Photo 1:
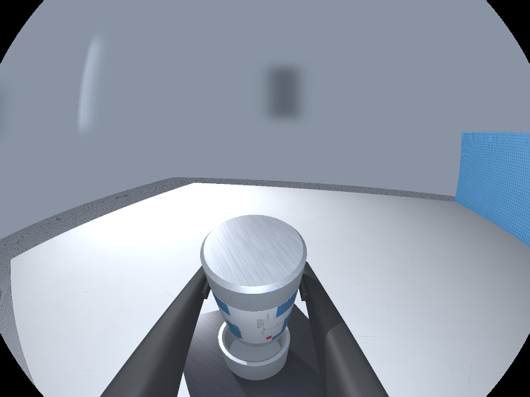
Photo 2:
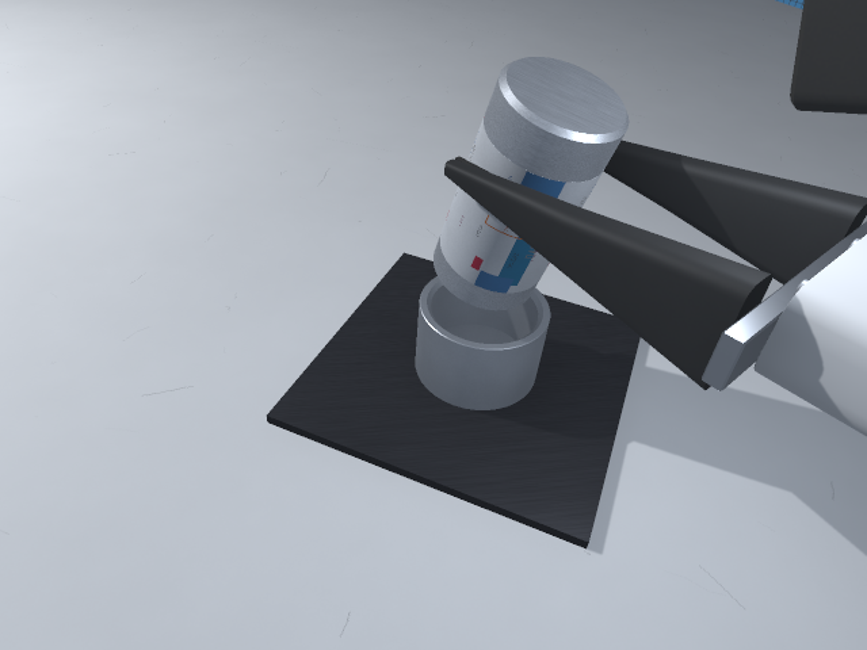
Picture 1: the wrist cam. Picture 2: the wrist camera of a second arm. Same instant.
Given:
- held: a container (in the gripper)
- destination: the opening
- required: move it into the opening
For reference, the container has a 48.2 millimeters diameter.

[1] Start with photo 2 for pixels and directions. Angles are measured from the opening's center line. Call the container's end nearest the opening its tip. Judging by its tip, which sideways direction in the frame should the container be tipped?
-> Right
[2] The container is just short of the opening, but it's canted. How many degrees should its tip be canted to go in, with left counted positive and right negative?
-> -12°
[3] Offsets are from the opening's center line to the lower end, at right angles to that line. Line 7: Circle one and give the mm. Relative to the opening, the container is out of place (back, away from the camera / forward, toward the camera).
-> Back, away from the camera, 6.4 mm
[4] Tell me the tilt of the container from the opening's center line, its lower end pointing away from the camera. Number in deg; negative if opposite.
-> 10
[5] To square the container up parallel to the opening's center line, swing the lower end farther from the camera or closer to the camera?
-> Closer
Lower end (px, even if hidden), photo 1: [257, 320]
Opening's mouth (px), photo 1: [253, 335]
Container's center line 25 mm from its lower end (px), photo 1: [256, 308]
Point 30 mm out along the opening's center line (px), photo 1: [252, 315]
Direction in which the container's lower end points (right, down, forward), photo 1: [-0.01, 0.86, 0.52]
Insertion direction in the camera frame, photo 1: [0.00, 0.96, 0.27]
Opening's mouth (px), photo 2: [485, 304]
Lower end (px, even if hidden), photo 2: [483, 271]
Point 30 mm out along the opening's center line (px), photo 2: [493, 250]
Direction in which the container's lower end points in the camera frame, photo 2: [-0.25, 0.60, 0.76]
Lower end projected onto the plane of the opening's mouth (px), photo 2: [479, 295]
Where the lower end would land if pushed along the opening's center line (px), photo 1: [257, 329]
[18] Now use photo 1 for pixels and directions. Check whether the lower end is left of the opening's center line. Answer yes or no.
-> No
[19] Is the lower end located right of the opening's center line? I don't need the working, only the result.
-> Yes
